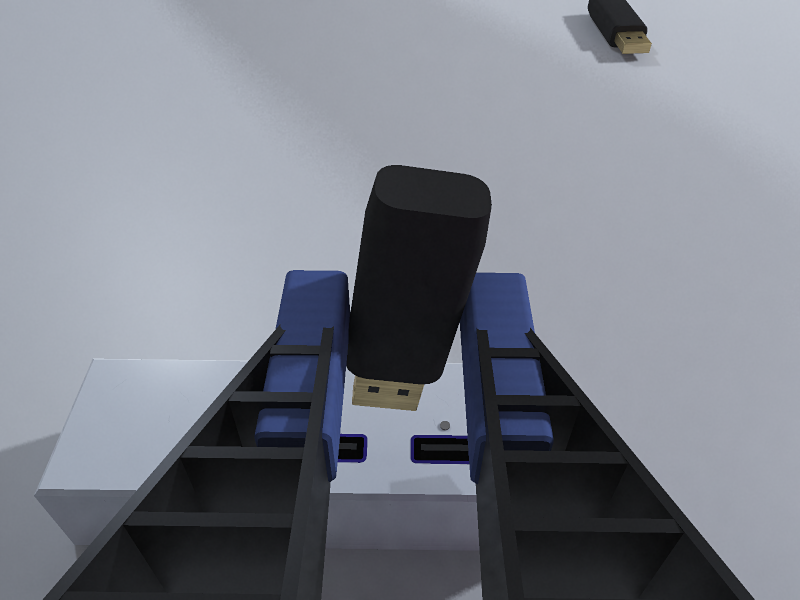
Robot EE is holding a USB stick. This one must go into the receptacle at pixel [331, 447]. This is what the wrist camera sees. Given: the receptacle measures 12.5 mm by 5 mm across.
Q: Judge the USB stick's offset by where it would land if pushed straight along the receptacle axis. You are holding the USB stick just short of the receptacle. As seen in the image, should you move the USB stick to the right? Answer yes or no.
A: No
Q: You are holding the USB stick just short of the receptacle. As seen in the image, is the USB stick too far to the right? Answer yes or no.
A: Yes
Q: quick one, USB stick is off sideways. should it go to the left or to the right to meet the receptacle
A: to the left
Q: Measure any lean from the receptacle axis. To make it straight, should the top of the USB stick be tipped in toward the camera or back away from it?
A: It should be tipped 1.8 degrees back away from the camera.
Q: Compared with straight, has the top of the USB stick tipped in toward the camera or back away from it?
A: It has tipped 1.8 degrees in toward the camera.
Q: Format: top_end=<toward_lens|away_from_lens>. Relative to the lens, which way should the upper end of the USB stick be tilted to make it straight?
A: top_end=away_from_lens
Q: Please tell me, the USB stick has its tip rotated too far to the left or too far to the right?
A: Too far to the left.
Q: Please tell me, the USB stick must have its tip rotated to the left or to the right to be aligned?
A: To the right.
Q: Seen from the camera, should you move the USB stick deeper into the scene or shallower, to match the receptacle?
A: Shallower
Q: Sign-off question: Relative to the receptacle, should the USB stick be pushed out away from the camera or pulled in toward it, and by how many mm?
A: In toward the camera, 2.3 mm
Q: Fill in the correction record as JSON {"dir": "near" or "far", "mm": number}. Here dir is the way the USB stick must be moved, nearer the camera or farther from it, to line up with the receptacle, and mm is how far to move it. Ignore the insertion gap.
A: {"dir": "near", "mm": 2.3}
